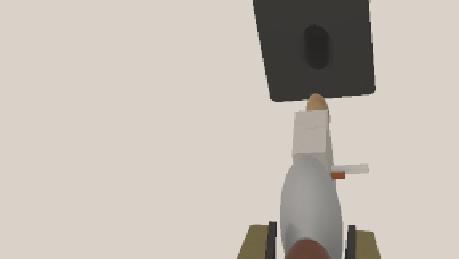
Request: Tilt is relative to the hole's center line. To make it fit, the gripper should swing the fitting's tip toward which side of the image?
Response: Left
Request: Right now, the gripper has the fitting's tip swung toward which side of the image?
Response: Right
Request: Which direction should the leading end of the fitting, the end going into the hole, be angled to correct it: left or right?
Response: left
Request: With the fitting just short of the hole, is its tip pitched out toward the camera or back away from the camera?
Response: Back away from the camera
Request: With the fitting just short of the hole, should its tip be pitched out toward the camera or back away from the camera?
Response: Out toward the camera
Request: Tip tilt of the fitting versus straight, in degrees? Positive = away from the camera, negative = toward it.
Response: +6°
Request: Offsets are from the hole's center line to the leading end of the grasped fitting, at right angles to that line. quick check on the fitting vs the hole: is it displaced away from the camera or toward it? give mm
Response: away from the camera, 5 mm
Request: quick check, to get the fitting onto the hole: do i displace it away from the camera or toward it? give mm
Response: toward the camera, 5 mm
